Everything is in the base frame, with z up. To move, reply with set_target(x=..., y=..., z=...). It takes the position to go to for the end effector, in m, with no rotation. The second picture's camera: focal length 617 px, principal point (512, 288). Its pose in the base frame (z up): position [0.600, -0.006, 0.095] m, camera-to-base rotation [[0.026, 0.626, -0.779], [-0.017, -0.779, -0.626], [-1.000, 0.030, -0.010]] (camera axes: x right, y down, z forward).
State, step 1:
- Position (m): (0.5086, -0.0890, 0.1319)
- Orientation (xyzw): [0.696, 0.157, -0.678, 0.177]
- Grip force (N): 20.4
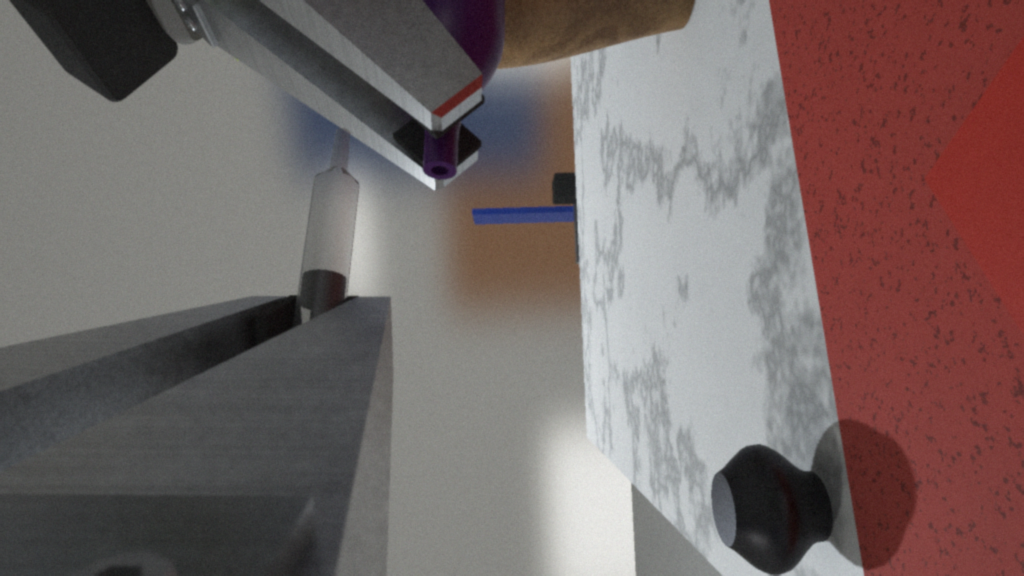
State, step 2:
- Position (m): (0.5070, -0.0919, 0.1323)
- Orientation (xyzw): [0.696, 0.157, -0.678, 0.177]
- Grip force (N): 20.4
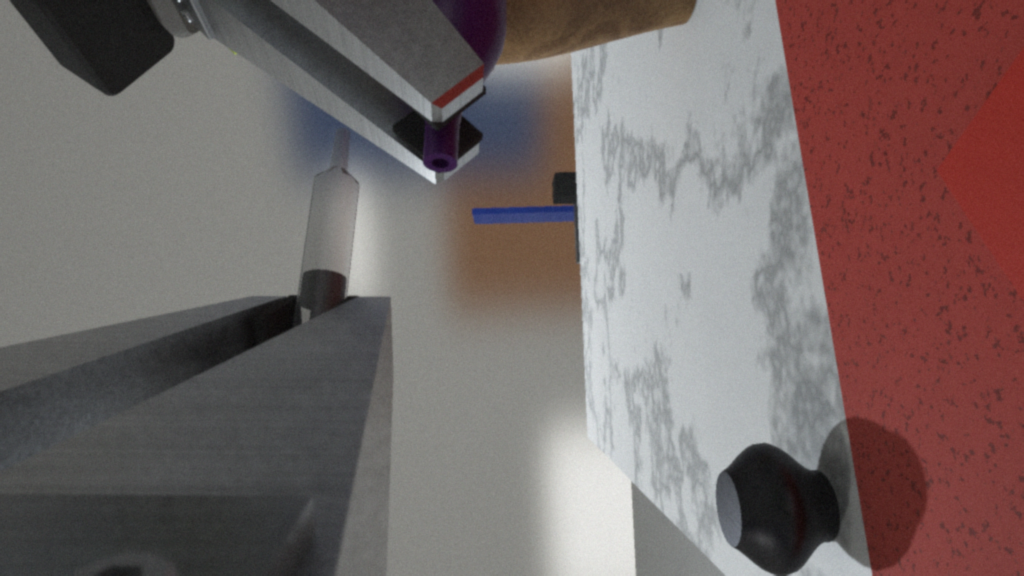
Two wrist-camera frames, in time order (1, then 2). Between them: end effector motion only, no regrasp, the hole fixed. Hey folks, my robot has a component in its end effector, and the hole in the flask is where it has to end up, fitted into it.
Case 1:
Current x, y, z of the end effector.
(0.5070, -0.0919, 0.1323)
